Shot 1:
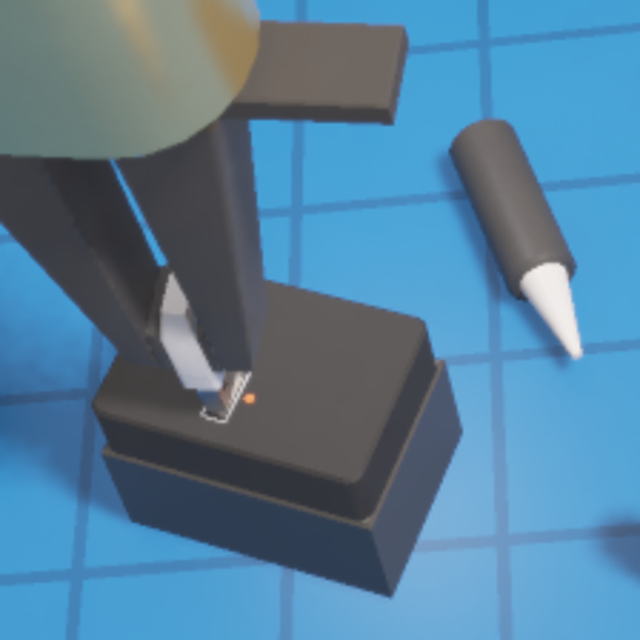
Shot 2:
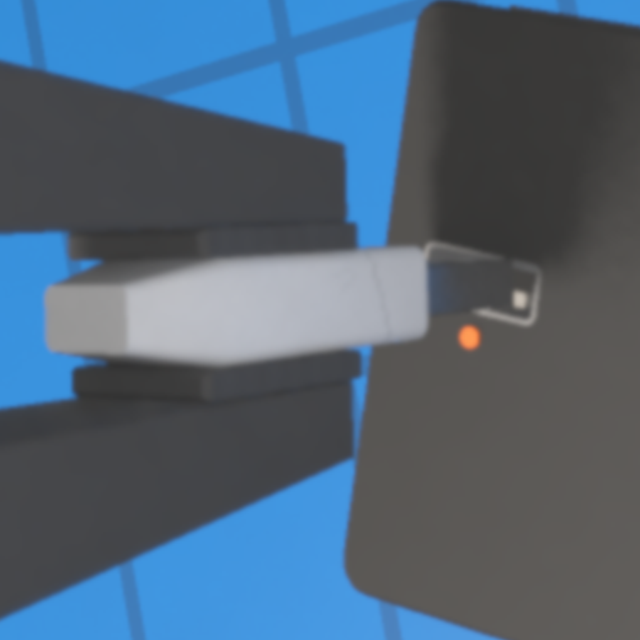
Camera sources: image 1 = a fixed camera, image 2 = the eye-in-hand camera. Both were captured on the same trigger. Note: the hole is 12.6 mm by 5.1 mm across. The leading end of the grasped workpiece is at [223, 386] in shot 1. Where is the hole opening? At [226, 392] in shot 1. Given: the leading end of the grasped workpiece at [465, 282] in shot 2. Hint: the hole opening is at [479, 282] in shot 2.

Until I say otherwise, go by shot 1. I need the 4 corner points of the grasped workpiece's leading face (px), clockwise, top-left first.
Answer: [218, 358], [239, 360], [228, 413], [206, 412]

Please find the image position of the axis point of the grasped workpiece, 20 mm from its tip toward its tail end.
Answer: [199, 338]

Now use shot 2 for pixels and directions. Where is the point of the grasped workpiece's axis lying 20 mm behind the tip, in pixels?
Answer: [293, 299]

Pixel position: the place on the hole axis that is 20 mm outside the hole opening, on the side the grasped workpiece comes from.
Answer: [330, 300]

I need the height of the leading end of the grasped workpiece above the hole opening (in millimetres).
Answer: 2

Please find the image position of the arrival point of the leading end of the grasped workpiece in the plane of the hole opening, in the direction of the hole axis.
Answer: [480, 280]

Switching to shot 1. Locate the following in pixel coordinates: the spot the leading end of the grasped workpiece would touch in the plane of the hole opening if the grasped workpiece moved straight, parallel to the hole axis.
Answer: [225, 392]

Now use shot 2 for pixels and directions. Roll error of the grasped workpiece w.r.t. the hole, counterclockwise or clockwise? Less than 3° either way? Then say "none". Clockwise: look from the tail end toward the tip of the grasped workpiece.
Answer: Counterclockwise

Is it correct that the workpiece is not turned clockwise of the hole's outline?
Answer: Yes

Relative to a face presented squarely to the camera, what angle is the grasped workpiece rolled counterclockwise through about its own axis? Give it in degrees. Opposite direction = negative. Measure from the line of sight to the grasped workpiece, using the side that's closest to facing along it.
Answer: -4

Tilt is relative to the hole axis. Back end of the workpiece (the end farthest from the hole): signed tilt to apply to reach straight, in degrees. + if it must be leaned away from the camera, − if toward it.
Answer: -5°

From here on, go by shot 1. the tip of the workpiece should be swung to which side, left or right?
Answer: left

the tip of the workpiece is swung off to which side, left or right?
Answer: right
